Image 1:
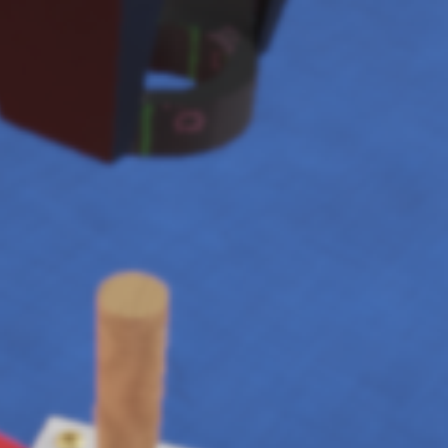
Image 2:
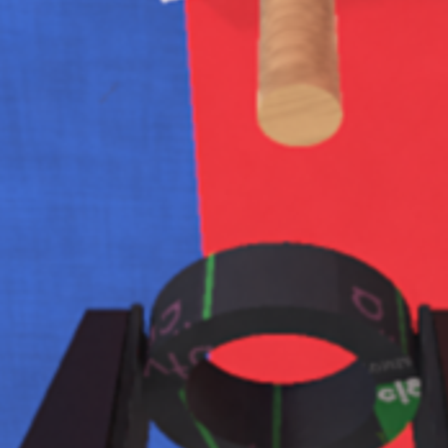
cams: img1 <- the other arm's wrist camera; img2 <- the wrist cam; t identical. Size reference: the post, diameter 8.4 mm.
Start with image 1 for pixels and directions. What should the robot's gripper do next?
It's lined up and straight, so slide it straight on.
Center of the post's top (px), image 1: [133, 294]
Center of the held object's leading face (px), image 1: [151, 106]
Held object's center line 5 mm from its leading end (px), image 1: [153, 61]
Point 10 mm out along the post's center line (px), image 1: [136, 225]
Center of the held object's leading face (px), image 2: [281, 327]
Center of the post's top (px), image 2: [299, 116]
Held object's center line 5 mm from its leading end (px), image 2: [280, 384]
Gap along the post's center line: 23.9 mm
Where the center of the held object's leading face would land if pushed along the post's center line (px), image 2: [281, 116]
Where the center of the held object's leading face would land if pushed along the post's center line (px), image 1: [142, 286]
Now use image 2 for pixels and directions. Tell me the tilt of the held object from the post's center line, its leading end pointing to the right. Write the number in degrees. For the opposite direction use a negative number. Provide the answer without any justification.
1
